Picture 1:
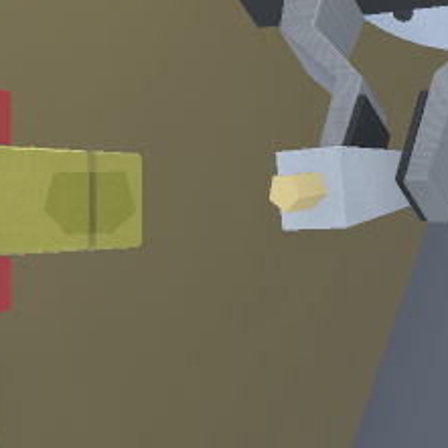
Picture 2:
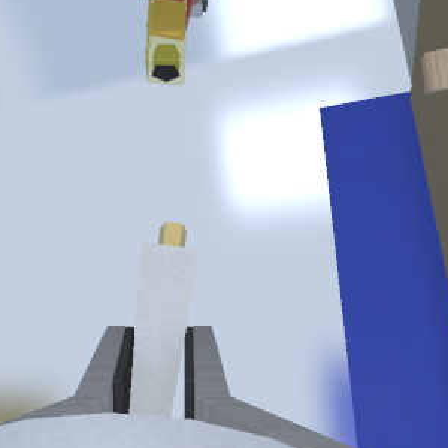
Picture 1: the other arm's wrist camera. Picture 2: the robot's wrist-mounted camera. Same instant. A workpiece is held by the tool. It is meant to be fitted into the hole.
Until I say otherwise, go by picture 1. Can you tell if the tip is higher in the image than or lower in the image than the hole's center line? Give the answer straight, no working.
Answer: higher

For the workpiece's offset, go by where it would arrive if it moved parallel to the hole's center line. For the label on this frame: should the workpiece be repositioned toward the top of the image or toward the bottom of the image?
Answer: Bottom

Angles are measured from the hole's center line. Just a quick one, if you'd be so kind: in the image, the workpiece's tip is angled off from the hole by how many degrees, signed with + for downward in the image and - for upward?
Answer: +4.6°

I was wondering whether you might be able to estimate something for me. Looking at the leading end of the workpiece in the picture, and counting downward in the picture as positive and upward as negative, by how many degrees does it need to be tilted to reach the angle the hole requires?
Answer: -4.6°

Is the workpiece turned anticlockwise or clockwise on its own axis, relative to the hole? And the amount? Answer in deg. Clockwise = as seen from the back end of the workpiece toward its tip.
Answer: 2.8° clockwise

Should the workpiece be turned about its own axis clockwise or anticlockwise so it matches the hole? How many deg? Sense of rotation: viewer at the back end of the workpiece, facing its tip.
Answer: 2.8° anticlockwise

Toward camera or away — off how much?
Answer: 4 mm away from the camera.

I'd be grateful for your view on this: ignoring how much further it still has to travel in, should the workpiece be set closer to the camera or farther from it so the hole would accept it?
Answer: closer

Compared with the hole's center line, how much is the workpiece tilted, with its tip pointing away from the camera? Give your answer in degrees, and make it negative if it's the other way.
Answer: 5.2

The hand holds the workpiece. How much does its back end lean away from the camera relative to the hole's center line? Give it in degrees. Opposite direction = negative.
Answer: -5.2
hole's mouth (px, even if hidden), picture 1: (110, 200)
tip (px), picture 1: (283, 192)
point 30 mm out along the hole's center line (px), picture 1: (237, 200)
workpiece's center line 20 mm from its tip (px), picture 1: (346, 184)
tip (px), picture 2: (173, 226)
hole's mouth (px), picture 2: (165, 73)
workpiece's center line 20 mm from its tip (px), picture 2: (164, 301)
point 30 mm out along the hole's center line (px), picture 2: (162, 161)
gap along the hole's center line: 50 mm
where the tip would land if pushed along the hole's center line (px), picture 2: (177, 70)
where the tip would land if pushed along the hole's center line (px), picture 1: (89, 189)
